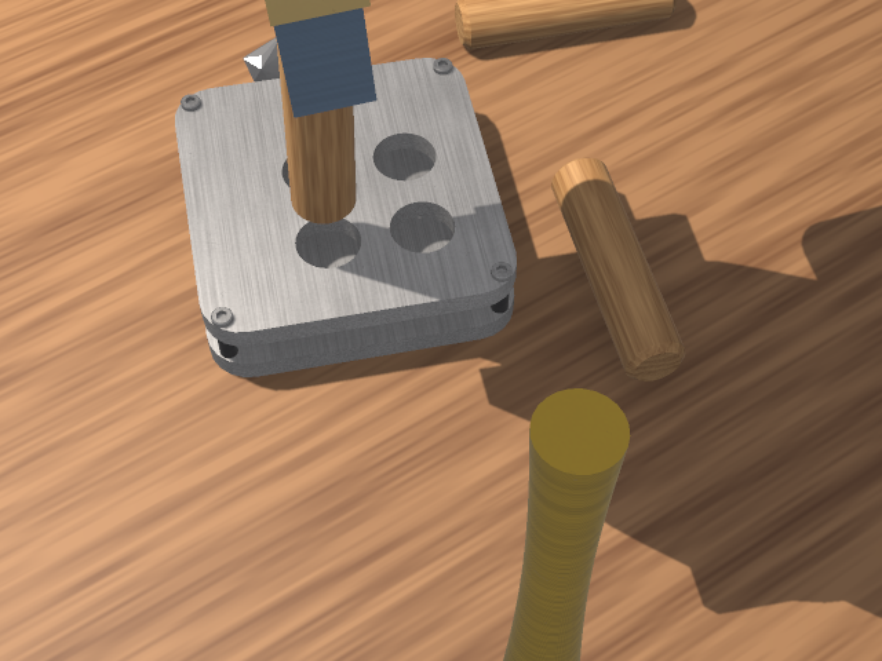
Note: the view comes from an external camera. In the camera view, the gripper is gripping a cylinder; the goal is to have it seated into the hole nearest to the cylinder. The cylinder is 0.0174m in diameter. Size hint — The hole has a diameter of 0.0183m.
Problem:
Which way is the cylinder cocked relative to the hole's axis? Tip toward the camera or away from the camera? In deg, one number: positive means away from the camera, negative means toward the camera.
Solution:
1
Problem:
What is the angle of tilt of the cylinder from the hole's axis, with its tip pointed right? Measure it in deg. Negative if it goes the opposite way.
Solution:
-1
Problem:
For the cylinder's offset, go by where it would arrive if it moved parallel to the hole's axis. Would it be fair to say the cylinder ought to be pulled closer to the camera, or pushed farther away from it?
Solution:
pulled
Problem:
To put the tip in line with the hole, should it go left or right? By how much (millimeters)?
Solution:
0.1 mm right
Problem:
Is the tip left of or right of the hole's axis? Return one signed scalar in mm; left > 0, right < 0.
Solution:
0.1
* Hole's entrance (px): (328, 241)
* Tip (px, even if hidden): (323, 202)
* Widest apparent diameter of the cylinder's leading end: 50 px
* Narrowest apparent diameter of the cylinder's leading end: 39 px
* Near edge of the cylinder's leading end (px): (325, 222)
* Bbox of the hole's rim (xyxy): [295, 216, 361, 268]
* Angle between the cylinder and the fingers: 5°
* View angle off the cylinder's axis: 39°
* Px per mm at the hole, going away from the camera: 2.8
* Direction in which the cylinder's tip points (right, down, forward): [-0.03, 0.56, 0.83]
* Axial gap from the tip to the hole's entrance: 15.8 mm
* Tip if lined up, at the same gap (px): (324, 205)
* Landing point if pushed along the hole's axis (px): (327, 239)
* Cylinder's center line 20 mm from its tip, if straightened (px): (319, 152)
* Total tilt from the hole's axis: 2°
